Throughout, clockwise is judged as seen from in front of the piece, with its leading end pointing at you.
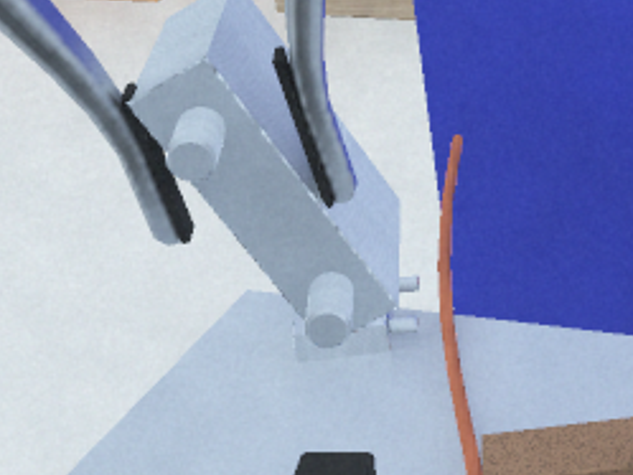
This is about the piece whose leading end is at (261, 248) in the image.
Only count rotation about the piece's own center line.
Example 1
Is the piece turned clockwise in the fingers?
no
